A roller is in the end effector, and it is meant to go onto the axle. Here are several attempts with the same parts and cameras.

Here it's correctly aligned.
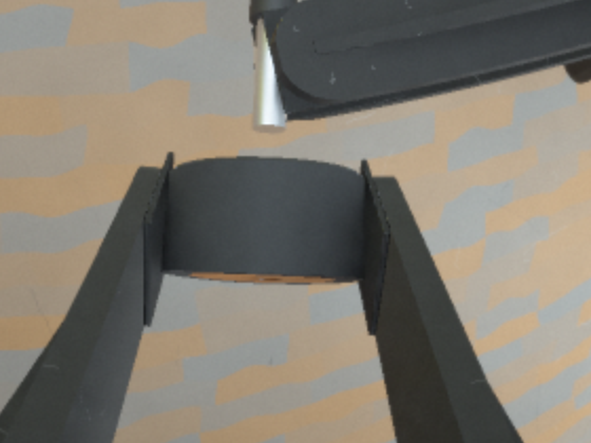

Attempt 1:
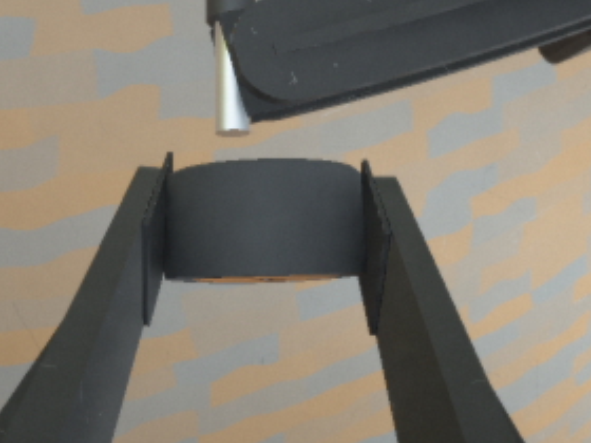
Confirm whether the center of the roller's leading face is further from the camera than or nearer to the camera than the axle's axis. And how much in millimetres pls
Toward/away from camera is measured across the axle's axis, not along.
Further, 2.7 mm
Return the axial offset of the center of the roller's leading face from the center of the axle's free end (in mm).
9.1 mm

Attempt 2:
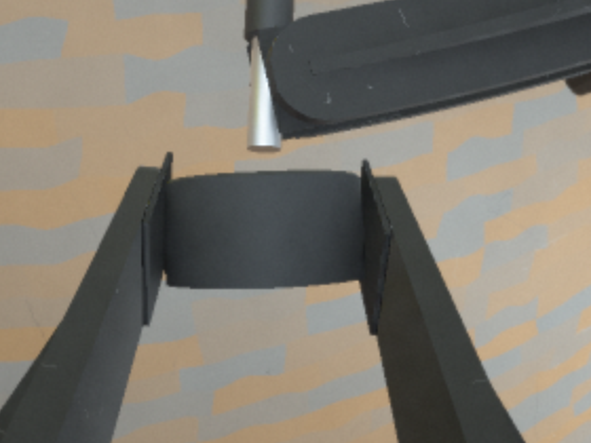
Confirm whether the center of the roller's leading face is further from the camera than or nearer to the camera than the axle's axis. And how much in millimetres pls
0.0 mm
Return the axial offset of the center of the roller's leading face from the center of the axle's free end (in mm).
6.9 mm

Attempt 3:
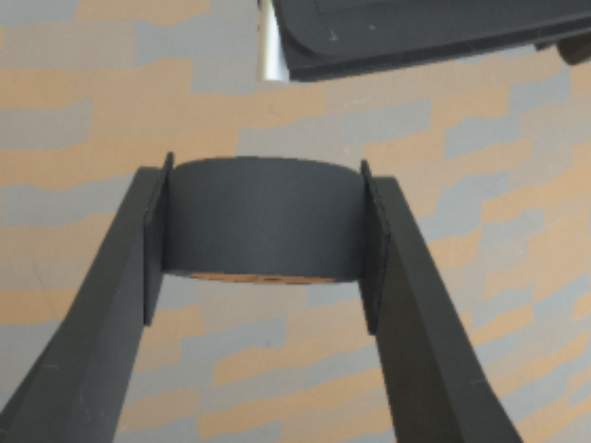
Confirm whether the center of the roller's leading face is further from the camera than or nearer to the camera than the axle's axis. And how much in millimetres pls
Nearer, 2.1 mm
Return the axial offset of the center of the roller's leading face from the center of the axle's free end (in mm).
21.5 mm

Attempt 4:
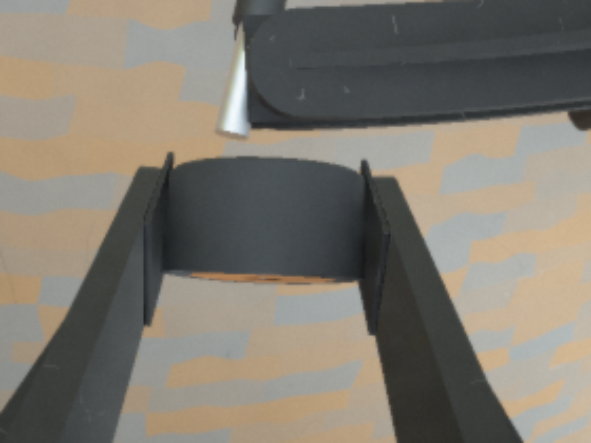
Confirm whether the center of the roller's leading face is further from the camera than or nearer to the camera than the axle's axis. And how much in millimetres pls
Further, 2.0 mm
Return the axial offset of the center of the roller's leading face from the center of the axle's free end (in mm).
6.8 mm

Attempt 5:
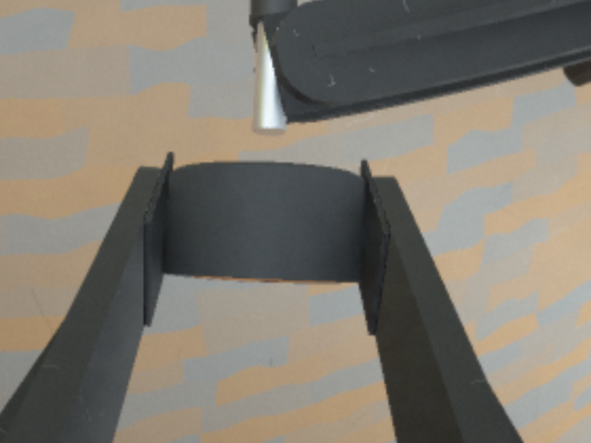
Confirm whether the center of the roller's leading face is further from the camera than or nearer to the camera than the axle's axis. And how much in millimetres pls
Nearer, 1.8 mm
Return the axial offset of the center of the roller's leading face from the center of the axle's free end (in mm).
10.7 mm
